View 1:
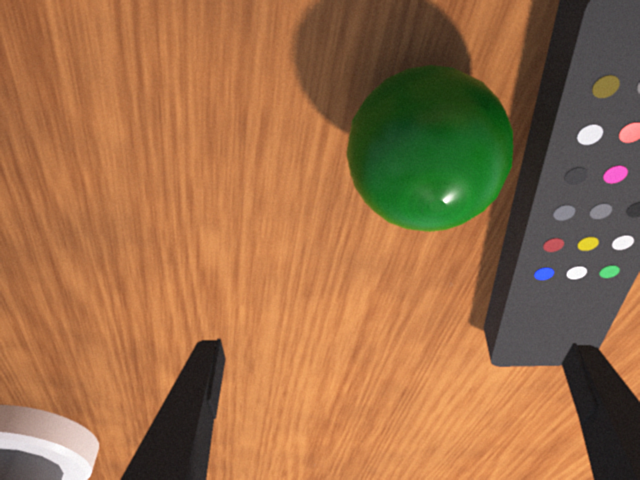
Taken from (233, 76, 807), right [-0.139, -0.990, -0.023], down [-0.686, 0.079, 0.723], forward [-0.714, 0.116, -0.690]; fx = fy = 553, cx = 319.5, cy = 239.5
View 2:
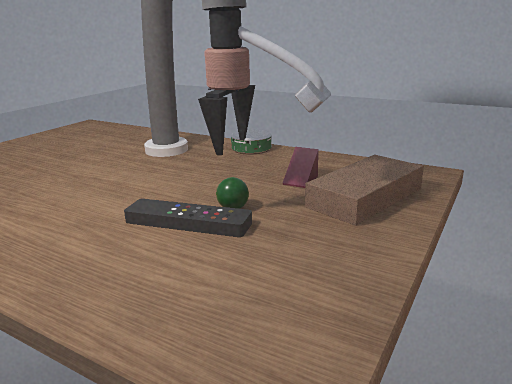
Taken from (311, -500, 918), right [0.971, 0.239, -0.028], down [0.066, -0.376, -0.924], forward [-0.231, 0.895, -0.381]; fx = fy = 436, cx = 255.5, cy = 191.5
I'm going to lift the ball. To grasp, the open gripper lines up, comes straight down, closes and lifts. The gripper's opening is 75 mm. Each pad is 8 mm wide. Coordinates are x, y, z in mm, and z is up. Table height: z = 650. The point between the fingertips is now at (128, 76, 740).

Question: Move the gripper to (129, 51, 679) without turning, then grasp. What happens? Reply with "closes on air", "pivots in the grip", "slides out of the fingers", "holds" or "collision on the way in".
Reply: holds
